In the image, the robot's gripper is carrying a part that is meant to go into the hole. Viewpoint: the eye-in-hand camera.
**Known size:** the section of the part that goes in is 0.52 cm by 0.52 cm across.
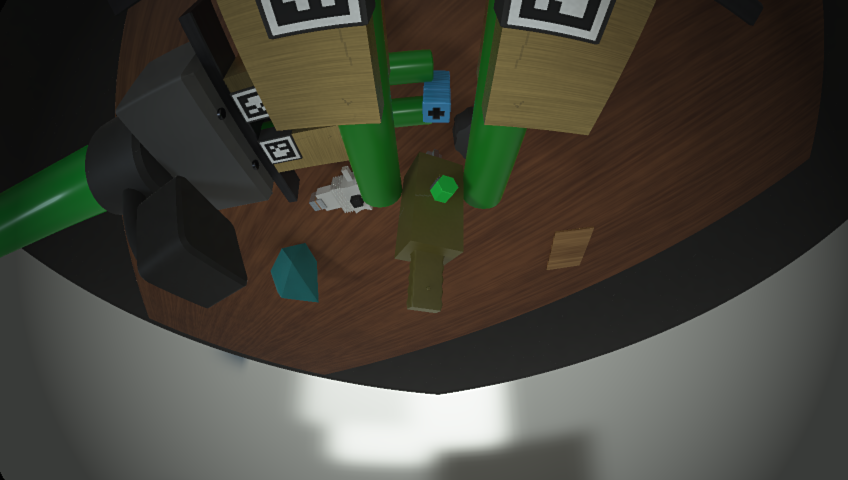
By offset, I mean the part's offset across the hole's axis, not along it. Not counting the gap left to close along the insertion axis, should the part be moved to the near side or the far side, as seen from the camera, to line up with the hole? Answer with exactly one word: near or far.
far
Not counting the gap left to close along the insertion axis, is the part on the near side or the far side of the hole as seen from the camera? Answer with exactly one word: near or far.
near
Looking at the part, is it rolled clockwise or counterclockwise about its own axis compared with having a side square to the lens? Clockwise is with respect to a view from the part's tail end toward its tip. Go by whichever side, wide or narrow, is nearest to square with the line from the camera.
clockwise
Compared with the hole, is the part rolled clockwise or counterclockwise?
clockwise
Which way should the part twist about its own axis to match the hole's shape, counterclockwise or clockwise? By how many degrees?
counterclockwise, 22.5 degrees
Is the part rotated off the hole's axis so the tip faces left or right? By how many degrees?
right, 1.8 degrees
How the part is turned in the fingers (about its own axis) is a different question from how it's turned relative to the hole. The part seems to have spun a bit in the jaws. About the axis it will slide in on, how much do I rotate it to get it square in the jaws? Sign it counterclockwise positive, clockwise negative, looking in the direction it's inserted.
22.5°
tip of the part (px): [433, 154]
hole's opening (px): [436, 113]
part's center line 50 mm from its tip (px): [424, 301]
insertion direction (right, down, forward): [0.02, -0.91, 0.41]
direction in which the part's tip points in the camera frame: [0.05, -0.91, 0.41]
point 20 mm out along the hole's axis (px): [435, 151]
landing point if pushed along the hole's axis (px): [434, 110]
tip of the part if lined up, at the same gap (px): [435, 157]
